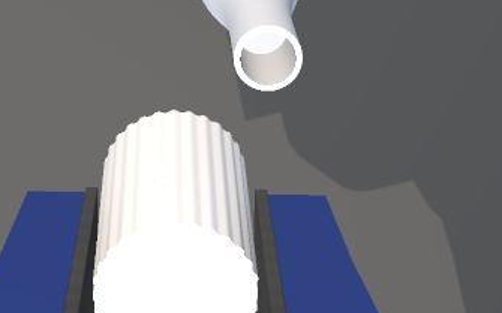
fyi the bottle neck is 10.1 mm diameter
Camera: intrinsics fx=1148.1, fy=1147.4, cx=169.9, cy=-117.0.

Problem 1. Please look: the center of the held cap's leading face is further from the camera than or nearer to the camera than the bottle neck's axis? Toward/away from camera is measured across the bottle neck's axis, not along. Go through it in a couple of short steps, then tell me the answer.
Leading end at [174, 173], bottle neck at [268, 58]
Gap along the axis ≈ 30.5 mm
Pushed straight on, it lands at [174, 82]
Its miss has a component of 13.5 px further from the camera
Scale that way ≈ 6.51 px/mm
Offset = 13.5 / 6.51 = 2.1 mm
Answer: further
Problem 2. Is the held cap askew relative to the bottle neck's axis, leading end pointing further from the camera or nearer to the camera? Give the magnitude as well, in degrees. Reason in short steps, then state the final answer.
Leading end at [174, 173]
20 mm back along its center line: [175, 279]
If it were straight, that would be at [174, 257]
The difference has a component of 22.9 px further from the camera
At about 8.89 px/mm, that's 22.9 / 8.89 = 2.6 mm
Its back end leans asin(2.6 / 20) = 7° that way, so its leading end points nearer to the camera
Answer: nearer, 7°
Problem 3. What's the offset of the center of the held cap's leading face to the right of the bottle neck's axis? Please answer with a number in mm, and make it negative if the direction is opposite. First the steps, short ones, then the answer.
Leading end at [174, 173], bottle neck at [268, 58]
Gap along the axis ≈ 30.5 mm
Pushed straight on, it lands at [174, 82]
Its miss has a component of 95.6 px to the left
Scale that way ≈ 6.85 px/mm
Offset = 95.6 / 6.85 = 14.0 mm
Answer: -14.0
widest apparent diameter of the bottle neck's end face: 69 px
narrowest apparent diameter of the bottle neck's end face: 65 px
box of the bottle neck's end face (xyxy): [233, 25, 302, 91]
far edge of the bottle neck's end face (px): [271, 91]
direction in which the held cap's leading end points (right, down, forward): [0.00, -0.31, 0.95]
